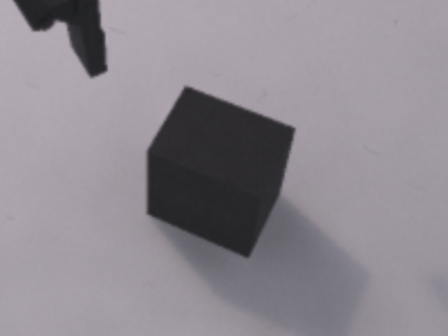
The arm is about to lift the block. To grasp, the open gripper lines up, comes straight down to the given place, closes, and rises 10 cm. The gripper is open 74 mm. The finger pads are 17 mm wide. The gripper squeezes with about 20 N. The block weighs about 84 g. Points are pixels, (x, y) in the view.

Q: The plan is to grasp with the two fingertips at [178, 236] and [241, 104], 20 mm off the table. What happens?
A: It's held firmly, and lifts cleanly.
